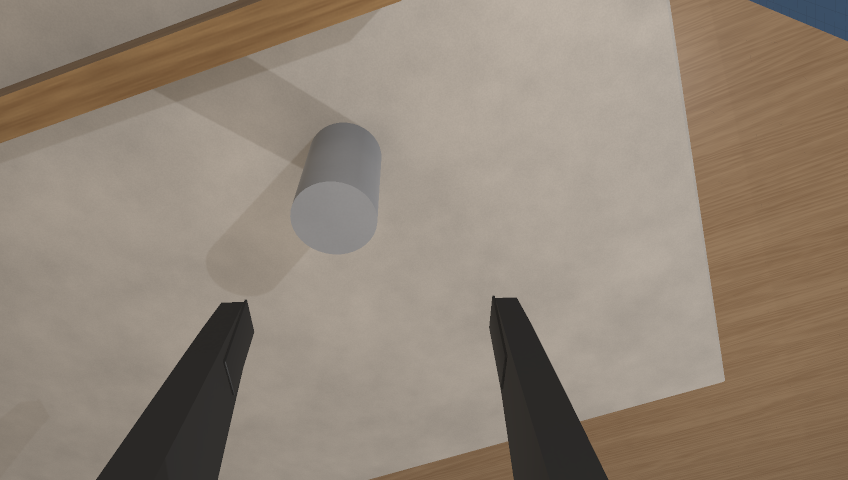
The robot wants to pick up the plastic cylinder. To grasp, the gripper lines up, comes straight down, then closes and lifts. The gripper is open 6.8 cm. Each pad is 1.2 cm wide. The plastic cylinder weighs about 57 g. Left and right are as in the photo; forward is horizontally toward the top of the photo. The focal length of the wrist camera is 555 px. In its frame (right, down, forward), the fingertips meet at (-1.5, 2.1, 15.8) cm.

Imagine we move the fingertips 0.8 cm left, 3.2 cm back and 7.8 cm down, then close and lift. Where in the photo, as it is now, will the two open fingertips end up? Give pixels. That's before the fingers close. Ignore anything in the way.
(284, 248) and (442, 246)

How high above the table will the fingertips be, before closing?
6.4 cm

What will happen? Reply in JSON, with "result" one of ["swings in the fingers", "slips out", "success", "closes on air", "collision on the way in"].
{"result": "closes on air"}
